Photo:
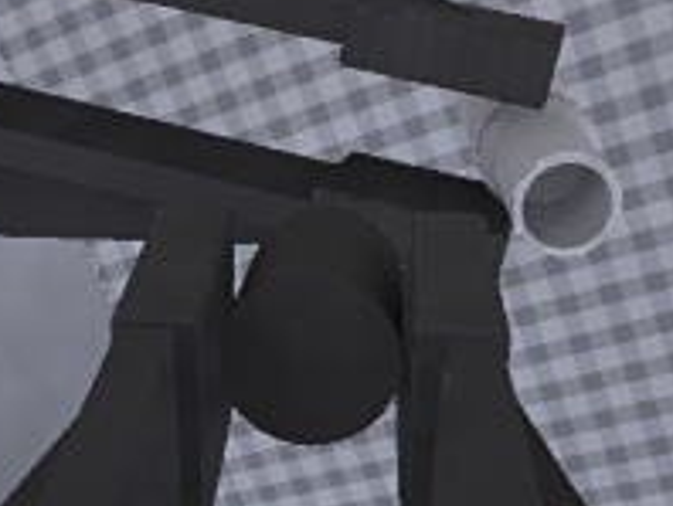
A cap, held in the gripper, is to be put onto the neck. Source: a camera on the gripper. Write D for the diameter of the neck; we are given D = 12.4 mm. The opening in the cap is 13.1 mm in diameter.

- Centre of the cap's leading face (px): [326, 281]
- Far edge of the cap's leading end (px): [342, 351]
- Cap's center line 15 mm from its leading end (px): [316, 326]
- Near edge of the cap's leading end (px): [308, 208]
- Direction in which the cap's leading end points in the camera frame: [0.11, -0.36, 0.92]
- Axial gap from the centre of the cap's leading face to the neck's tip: 2.3 mm
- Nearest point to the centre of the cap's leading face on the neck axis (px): [570, 212]
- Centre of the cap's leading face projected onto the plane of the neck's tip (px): [326, 274]
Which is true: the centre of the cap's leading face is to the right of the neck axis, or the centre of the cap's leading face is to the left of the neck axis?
Left
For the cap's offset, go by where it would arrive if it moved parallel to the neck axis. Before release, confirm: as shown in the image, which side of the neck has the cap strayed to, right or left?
Left
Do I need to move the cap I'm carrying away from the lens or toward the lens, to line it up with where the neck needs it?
I need to move it toward the lens.
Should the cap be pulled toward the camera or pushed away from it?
pulled
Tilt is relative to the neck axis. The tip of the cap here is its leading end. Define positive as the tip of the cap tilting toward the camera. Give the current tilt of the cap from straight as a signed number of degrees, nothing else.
-3
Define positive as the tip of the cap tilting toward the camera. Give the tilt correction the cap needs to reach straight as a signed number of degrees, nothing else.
3
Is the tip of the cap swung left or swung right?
It's swung right.
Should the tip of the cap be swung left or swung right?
It should be swung left.
